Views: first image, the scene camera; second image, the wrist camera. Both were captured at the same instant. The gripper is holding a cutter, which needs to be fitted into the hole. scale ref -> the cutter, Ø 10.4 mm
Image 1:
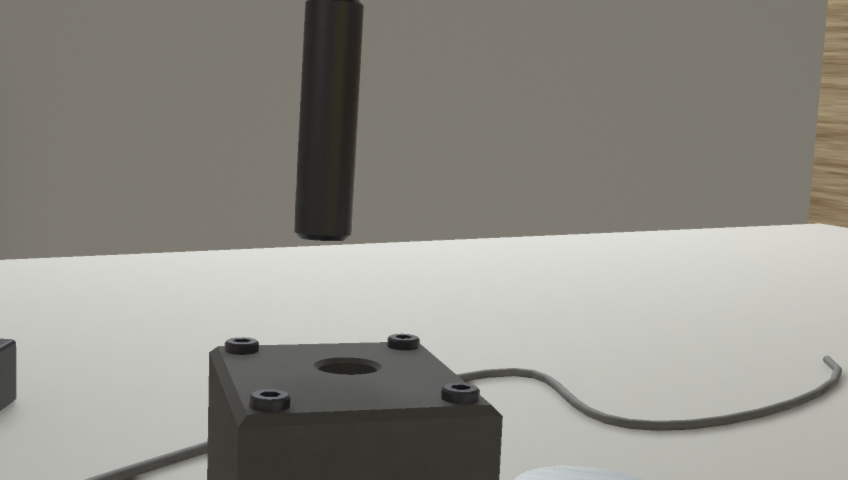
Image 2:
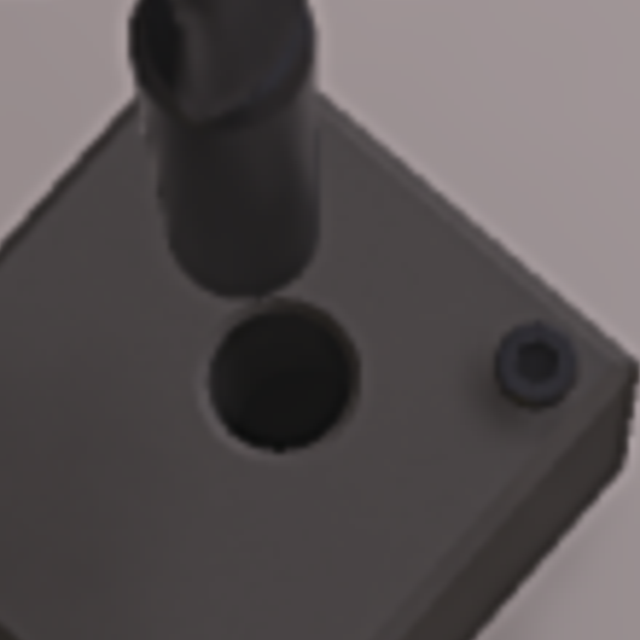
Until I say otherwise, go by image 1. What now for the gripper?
Swing the cutter's top 4° towards the camera, pivoting on its leading end. Shift the cutter 0.0053 m right and 0.0032 m towards the camera. Then guide it straight in.
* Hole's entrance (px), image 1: (347, 365)
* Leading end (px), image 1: (322, 238)
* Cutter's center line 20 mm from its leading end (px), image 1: (328, 127)
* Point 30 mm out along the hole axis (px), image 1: (353, 200)
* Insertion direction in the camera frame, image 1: [-0.04, 0.99, 0.14]
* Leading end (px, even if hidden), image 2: (243, 228)
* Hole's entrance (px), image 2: (278, 379)
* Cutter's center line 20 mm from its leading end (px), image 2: (234, 147)
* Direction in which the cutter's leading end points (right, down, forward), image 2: [-0.04, 0.15, 0.99]
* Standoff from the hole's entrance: 0.0224 m
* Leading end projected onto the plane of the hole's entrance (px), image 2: (271, 297)
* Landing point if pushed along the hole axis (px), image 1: (318, 360)
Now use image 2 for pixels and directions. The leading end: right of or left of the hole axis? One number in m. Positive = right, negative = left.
-0.0006
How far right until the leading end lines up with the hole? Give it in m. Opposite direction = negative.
0.0006
